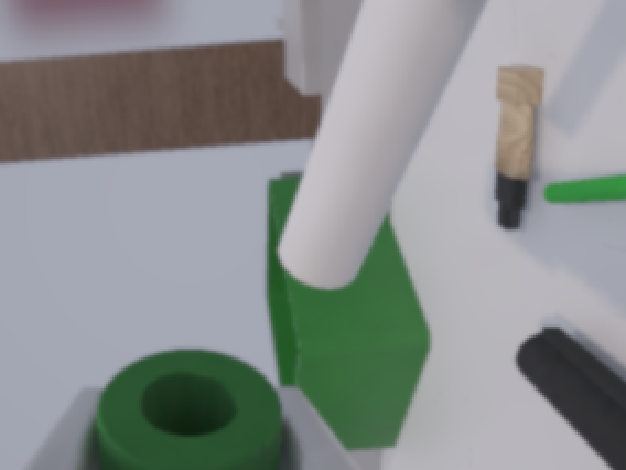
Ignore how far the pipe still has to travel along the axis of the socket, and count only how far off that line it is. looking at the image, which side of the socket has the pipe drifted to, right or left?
right

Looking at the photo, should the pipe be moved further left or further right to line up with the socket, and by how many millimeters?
Further left, 15.5 mm

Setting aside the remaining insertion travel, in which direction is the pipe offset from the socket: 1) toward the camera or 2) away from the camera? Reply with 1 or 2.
2

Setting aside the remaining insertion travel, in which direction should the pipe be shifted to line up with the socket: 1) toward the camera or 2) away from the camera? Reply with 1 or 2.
1

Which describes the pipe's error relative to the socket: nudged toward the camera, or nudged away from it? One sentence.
It's nudged away from the camera.

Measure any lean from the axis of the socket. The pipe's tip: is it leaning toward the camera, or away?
away

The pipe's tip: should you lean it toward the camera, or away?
toward

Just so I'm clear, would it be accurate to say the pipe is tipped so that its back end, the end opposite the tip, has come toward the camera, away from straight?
Yes

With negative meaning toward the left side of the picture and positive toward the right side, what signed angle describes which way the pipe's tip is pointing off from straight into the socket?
-10°

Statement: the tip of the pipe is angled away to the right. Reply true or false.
false
